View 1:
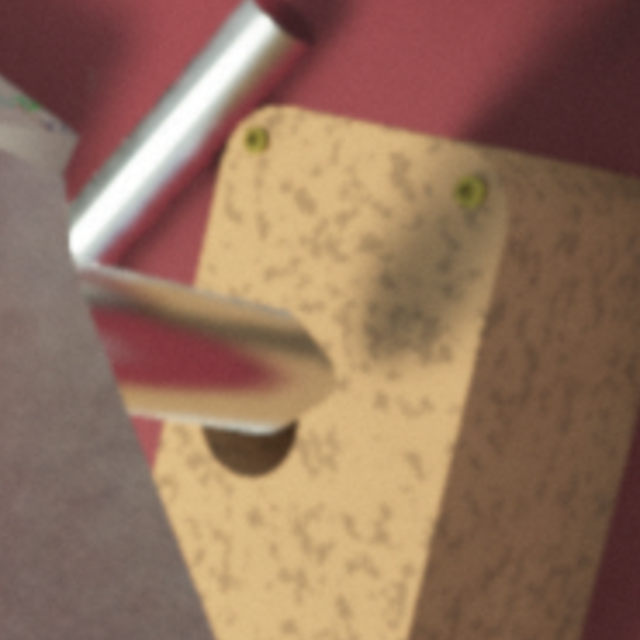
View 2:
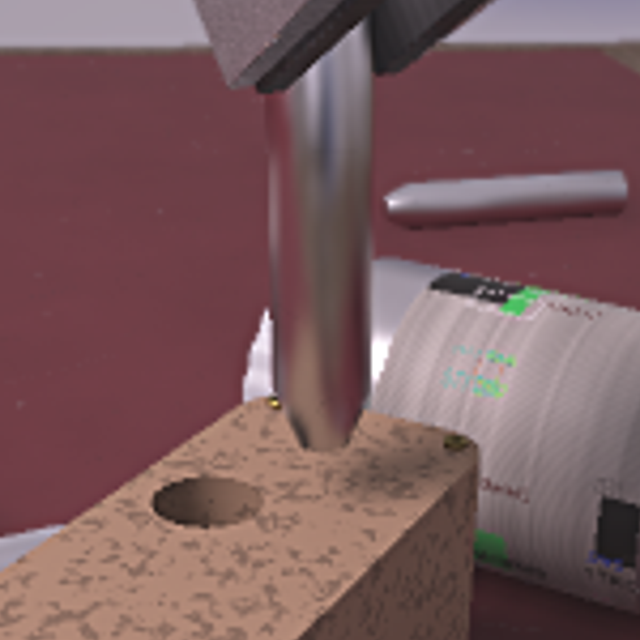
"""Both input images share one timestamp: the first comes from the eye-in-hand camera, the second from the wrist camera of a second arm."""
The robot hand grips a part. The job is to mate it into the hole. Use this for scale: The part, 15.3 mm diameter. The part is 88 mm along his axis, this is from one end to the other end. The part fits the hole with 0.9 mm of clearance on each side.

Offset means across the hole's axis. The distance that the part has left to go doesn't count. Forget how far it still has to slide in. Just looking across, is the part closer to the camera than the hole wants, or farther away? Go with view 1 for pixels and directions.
closer
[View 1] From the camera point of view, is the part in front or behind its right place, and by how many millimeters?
In front, 17.2 mm
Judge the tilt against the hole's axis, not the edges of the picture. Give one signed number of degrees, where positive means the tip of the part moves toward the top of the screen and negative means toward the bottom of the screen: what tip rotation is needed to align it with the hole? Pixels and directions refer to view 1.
8
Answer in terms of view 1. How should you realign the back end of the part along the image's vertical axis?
Tilt it down
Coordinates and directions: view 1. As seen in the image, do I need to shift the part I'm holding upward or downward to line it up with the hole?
downward
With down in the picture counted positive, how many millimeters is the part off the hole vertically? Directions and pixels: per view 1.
-4.4 mm
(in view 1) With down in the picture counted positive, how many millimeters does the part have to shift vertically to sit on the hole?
4.4 mm
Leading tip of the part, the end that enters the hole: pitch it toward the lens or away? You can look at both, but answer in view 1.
Away
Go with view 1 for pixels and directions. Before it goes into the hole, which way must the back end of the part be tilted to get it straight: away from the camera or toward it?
The back end must be tilted 2° toward the camera.
